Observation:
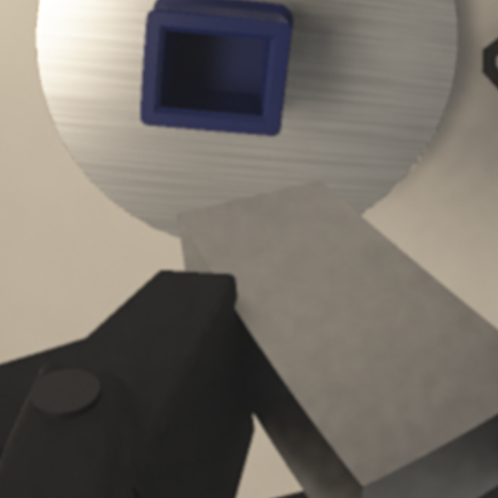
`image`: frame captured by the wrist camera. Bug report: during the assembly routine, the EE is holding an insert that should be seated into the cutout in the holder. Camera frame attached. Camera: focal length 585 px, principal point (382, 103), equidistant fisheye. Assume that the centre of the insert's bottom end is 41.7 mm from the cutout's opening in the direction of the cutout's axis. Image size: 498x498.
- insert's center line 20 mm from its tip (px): (329, 335)
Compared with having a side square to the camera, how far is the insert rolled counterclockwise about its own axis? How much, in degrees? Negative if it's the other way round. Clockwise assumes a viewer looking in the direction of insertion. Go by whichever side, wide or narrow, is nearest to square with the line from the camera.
-27.9
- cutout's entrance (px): (213, 74)
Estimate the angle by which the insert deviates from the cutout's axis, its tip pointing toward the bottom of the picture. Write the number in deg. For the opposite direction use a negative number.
-7.2
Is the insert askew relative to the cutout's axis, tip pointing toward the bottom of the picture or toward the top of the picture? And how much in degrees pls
7.2° up
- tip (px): (254, 242)
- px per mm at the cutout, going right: 5.2
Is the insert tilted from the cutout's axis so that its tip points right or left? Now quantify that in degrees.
20.7° left
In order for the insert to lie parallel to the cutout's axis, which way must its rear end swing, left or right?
left
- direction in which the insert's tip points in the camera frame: [-0.56, -0.32, 0.77]
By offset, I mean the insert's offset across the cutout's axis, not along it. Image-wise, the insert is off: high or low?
Low
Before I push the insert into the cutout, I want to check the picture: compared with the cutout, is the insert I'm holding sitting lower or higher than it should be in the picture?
lower
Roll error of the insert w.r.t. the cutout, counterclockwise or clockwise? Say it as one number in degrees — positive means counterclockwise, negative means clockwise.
8.3
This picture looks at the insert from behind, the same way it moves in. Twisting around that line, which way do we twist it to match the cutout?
Clockwise.
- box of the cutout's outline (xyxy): [159, 30, 270, 117]
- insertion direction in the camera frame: [-0.23, -0.23, 0.95]
